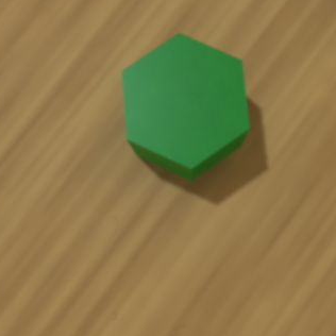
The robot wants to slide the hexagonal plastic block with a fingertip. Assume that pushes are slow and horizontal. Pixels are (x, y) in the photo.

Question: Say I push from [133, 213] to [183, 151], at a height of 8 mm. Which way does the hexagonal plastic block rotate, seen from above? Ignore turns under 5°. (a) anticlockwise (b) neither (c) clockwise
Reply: a
